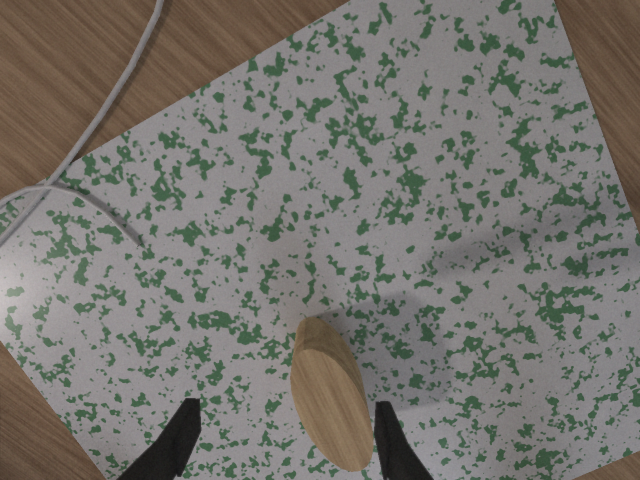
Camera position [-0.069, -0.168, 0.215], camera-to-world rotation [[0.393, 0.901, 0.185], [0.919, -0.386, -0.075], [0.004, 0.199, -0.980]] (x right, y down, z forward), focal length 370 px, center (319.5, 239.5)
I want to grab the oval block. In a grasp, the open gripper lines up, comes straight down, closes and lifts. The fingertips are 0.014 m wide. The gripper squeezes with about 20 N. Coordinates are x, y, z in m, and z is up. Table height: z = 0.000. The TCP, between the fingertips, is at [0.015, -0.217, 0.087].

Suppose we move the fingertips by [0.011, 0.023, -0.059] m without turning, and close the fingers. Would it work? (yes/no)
yes
